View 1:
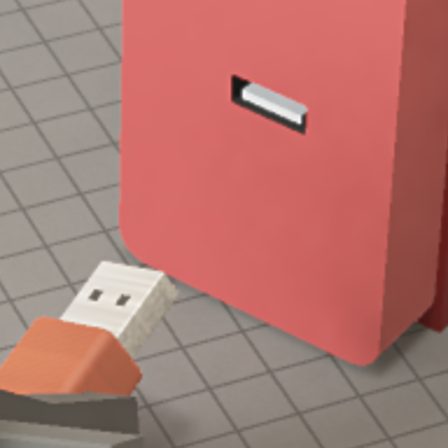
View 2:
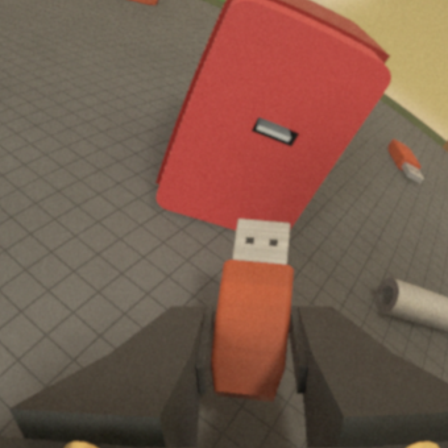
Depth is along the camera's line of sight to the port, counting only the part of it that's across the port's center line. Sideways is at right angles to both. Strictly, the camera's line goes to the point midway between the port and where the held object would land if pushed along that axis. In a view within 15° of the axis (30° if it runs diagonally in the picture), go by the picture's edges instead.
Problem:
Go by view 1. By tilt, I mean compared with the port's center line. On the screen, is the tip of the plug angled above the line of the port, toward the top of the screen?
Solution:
Yes
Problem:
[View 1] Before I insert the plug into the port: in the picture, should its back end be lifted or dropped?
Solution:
Lifted
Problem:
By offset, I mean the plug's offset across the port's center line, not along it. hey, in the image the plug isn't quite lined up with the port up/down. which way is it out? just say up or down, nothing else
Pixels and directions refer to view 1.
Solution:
down
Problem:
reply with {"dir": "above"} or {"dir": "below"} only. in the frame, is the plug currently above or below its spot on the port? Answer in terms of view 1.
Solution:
{"dir": "below"}
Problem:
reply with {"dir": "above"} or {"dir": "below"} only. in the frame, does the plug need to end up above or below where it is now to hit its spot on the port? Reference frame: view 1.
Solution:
{"dir": "above"}
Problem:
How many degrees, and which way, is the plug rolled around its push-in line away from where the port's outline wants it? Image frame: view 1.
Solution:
23° counterclockwise.
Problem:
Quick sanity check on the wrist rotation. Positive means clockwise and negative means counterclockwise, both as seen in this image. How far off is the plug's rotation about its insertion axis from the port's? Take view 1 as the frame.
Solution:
-23°
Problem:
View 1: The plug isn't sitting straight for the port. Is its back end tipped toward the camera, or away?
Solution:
Away
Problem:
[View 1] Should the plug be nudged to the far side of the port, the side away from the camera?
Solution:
No
